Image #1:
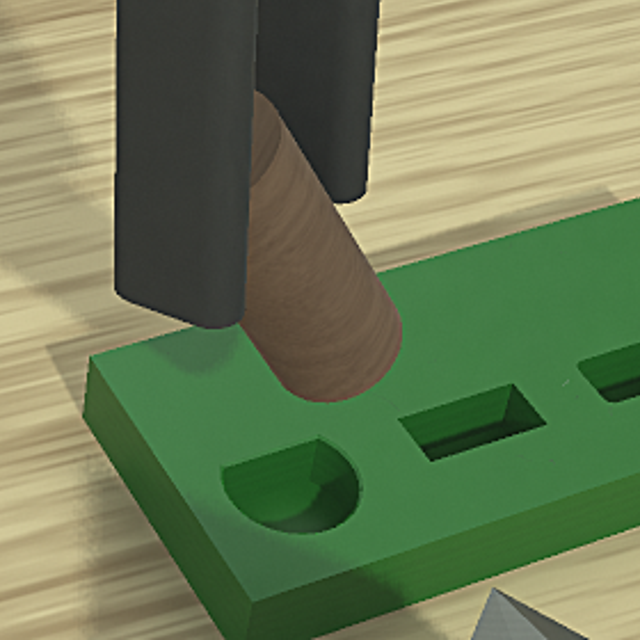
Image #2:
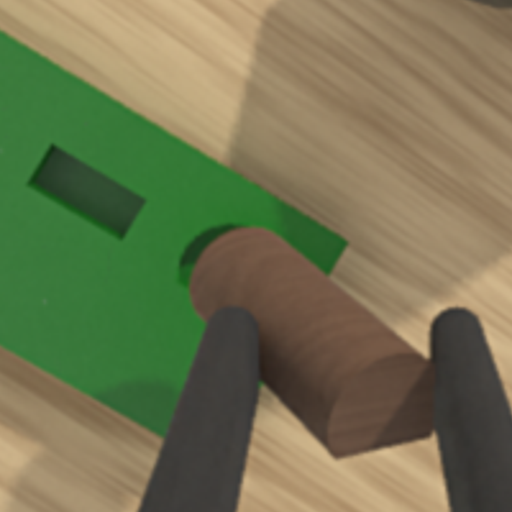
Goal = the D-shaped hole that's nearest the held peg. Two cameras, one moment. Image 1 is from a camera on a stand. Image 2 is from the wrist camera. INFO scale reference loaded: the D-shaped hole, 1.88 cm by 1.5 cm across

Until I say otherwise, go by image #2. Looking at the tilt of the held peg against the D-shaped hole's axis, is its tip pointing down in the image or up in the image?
up
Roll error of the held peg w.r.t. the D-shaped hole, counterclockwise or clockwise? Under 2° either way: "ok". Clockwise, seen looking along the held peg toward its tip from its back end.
counterclockwise
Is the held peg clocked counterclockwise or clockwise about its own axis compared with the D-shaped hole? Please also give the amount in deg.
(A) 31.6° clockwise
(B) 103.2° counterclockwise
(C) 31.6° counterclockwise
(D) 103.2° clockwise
C
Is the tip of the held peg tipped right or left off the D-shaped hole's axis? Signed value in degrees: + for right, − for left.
-24.3
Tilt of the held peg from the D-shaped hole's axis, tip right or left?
left
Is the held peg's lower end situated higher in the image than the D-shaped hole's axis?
yes
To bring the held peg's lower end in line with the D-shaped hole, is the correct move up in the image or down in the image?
down
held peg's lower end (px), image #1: (335,342)
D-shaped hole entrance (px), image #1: (291,479)
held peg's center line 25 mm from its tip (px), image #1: (267,237)
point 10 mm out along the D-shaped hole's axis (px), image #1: (301,429)
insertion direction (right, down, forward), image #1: [-0.05, 0.78, 0.63]
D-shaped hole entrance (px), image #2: (229,276)
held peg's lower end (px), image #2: (242,279)
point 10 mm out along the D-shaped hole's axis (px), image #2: (229,283)
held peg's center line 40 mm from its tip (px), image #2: (370,398)
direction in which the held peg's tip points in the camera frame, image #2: [-0.51, -0.34, 0.79]
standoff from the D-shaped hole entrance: 3.00 cm
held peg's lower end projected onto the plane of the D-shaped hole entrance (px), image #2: (240,260)
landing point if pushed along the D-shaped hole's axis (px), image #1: (303,498)
